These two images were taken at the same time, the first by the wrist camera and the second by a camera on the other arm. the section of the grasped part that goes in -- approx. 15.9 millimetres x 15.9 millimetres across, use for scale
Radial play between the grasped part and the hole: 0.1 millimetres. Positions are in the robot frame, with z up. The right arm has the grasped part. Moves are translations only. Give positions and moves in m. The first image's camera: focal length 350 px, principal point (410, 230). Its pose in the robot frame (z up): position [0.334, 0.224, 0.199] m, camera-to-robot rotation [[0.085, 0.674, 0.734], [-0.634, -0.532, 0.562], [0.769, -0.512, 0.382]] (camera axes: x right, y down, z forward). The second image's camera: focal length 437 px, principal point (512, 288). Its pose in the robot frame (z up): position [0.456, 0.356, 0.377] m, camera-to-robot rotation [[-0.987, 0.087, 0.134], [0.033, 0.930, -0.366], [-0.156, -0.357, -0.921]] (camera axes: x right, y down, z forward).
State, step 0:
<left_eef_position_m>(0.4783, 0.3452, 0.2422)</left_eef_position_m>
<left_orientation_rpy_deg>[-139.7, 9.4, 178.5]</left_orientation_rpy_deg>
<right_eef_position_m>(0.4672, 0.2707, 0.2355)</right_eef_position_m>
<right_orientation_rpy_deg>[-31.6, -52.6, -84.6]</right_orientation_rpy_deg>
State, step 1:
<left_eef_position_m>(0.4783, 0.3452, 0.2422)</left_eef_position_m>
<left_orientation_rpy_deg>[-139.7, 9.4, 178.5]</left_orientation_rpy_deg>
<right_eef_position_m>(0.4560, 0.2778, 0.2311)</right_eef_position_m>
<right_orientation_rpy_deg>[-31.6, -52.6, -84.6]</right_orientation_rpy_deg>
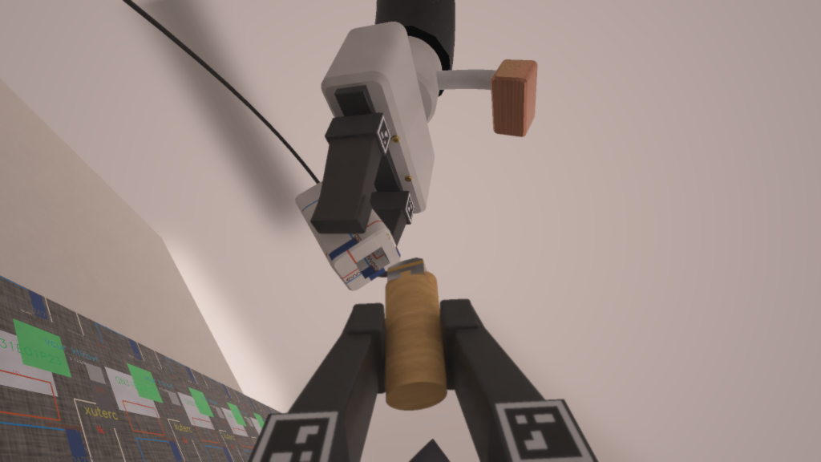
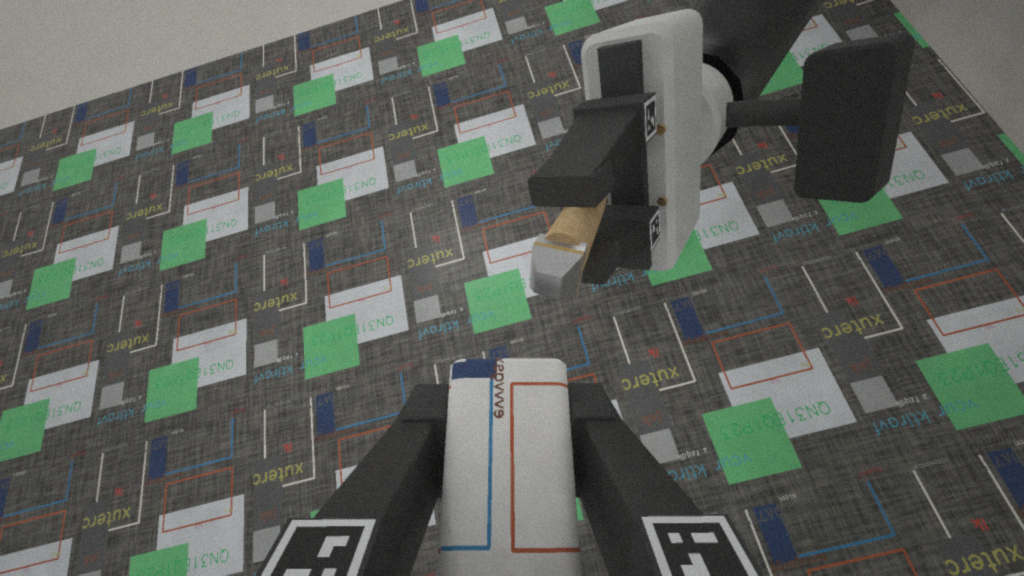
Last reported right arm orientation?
[-31.6, -52.6, -84.6]
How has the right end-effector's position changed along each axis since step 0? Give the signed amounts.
(-0.0112, 0.0071, -0.0044)
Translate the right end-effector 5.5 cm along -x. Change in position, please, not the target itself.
(-0.0550, 0.0000, 0.0000)
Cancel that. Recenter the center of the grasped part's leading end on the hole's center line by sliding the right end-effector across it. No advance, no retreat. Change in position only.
(0.0164, 0.0015, -0.0100)
